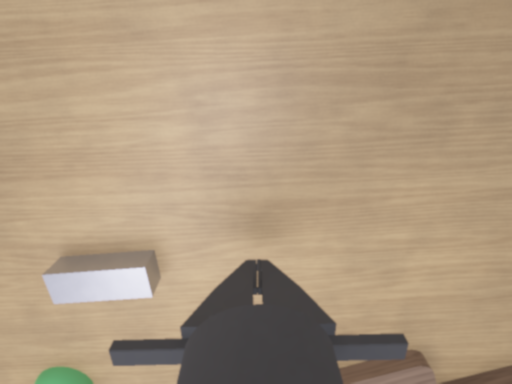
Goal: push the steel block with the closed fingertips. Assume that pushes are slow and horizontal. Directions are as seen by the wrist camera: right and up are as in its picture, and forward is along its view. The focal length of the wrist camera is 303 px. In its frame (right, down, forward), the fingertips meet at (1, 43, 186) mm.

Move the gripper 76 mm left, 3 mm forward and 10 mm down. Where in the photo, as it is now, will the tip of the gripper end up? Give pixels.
(135, 276)

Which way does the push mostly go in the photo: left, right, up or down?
left

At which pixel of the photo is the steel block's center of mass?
(105, 276)

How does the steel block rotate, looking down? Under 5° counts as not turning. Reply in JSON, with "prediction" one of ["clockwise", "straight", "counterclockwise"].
{"prediction": "straight"}

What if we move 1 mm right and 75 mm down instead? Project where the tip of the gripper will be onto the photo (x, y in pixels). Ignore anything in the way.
(257, 383)
